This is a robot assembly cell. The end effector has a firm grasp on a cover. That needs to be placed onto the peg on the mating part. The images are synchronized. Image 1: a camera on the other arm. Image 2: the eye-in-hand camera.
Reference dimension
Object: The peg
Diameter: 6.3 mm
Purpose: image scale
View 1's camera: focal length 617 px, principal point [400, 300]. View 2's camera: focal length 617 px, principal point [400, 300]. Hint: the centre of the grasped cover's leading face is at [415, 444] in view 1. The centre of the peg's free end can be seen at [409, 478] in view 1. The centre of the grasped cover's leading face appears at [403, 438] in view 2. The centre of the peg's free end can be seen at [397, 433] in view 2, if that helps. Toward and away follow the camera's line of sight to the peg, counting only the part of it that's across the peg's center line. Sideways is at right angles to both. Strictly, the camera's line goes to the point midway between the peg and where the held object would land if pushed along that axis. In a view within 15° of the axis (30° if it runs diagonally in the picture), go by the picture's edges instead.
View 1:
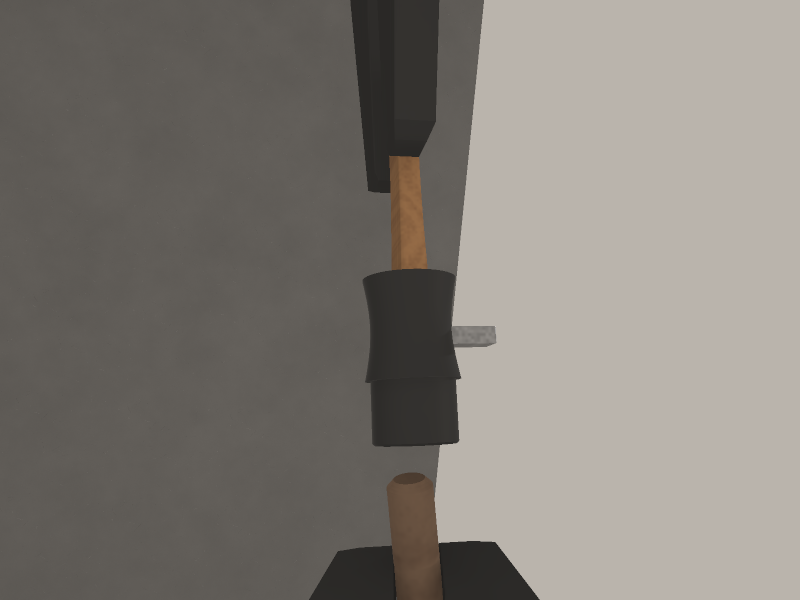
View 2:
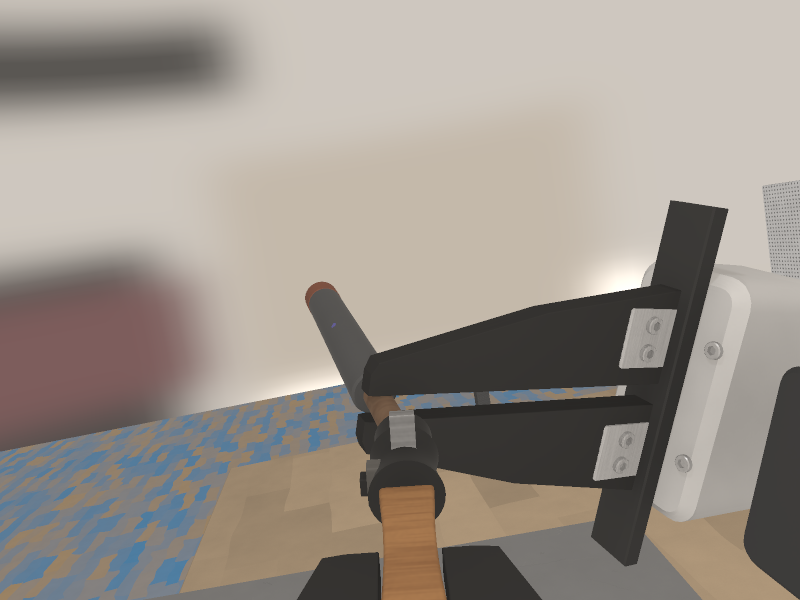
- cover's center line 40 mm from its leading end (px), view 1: [404, 165]
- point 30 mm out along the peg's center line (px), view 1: [388, 256]
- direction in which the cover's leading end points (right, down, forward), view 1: [0.04, 0.98, -0.19]
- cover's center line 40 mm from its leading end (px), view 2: [411, 559]
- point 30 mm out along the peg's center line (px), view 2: [446, 520]
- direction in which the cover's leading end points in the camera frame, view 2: [-0.02, -0.21, 0.98]
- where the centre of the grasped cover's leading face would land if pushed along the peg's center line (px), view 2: [397, 428]
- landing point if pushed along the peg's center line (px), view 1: [418, 476]

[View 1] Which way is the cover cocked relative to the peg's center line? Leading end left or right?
left

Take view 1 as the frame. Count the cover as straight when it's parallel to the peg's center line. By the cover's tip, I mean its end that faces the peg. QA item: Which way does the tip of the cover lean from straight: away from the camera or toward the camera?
The tip leans 15° toward the camera.

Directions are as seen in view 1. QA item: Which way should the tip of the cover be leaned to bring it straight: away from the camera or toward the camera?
The tip should be leaned 15° away from the camera.

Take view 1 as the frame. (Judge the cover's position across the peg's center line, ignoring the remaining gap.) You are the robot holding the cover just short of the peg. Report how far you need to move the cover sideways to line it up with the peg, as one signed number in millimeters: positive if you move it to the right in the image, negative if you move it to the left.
-1.3 mm

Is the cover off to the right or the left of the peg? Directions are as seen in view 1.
It's off to the right.
